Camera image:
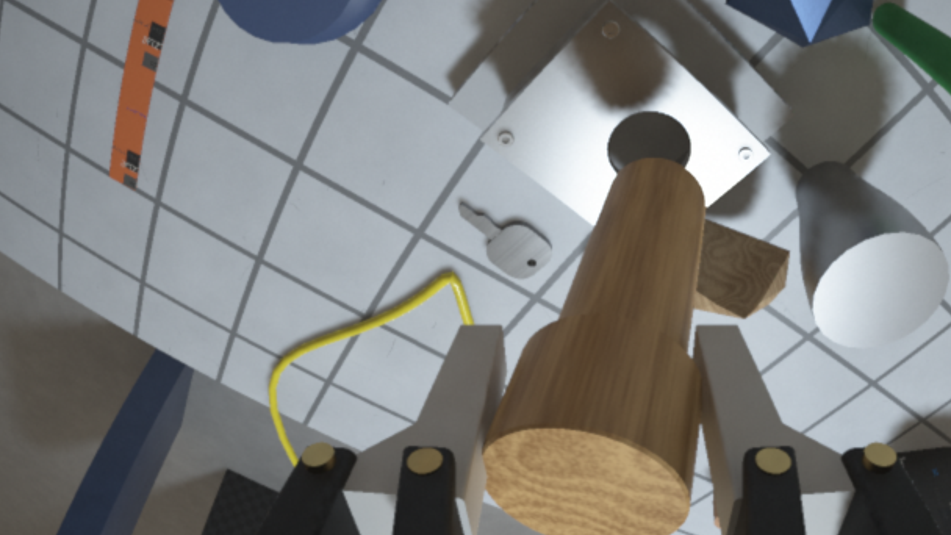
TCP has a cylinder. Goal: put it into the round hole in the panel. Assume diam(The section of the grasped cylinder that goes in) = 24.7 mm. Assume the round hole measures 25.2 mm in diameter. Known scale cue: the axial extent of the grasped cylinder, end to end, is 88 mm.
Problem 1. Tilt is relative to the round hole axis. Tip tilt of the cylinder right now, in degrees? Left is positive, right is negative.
-11°
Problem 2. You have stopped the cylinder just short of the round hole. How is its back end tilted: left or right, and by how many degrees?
Left, 11°
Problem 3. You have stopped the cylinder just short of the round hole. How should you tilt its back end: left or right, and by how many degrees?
Right, 11°
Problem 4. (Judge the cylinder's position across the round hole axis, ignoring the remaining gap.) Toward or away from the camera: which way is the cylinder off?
Toward the camera
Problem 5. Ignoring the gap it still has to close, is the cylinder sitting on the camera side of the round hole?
Yes
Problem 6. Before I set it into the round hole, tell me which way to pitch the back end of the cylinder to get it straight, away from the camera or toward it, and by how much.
Away from the camera by 3°
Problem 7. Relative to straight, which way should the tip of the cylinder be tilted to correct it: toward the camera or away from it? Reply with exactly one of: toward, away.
toward
